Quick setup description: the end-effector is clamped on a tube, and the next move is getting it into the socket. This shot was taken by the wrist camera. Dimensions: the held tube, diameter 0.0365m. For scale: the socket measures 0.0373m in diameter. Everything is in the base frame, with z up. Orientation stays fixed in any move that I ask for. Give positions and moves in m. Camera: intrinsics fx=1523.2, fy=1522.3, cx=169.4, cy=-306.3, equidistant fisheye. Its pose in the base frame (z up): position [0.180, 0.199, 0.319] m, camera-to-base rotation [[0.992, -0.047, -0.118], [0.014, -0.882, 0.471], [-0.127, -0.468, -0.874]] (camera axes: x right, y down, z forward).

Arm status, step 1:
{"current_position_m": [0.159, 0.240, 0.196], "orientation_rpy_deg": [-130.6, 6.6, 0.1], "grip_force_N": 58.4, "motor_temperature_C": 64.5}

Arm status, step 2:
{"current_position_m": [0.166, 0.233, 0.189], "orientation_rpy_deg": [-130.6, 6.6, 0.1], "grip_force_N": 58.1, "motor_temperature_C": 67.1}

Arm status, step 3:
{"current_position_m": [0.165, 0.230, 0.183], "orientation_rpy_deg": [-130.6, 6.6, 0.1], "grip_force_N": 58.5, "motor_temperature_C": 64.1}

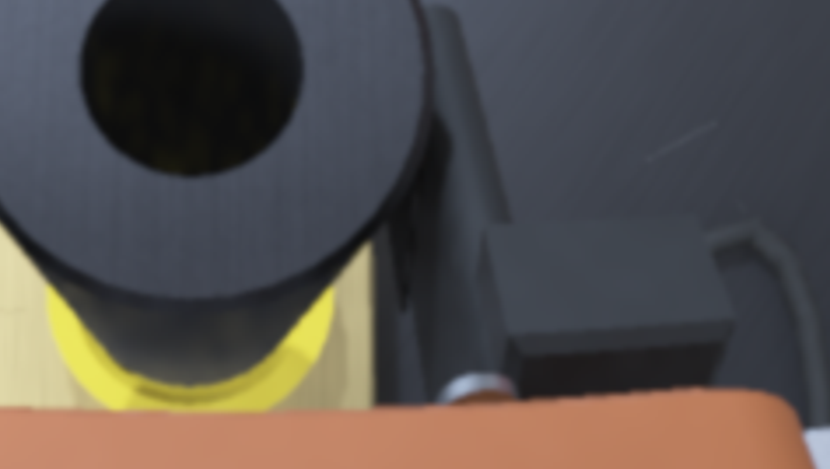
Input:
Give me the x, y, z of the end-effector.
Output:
[0.165, 0.230, 0.183]

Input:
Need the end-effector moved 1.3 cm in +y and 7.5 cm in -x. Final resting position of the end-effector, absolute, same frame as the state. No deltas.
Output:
[0.090, 0.243, 0.183]

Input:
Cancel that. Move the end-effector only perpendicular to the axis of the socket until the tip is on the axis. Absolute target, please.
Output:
[0.165, 0.230, 0.183]
